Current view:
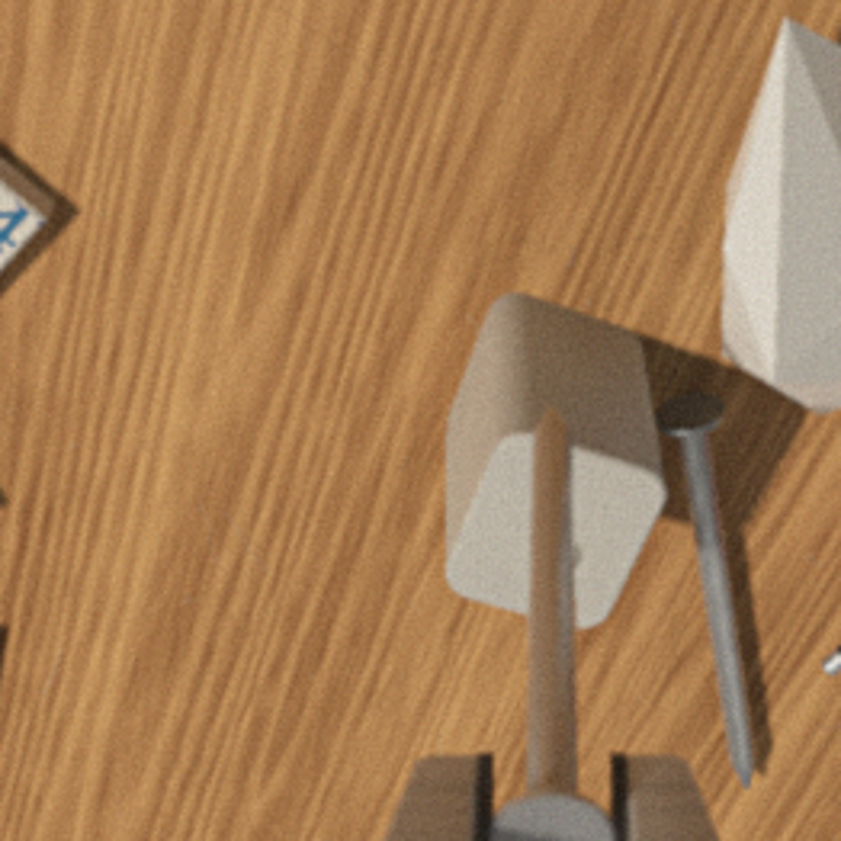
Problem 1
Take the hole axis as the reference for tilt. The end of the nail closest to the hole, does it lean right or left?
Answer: It leans right.

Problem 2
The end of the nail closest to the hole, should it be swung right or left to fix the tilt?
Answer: It should be swung left.

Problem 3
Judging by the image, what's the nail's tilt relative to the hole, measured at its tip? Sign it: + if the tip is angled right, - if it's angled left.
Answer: 2.2°

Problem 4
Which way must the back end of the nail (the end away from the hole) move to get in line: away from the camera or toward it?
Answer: Away from the camera

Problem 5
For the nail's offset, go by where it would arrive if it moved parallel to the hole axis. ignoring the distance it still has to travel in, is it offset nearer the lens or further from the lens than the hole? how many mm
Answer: nearer the lens, 25.8 mm
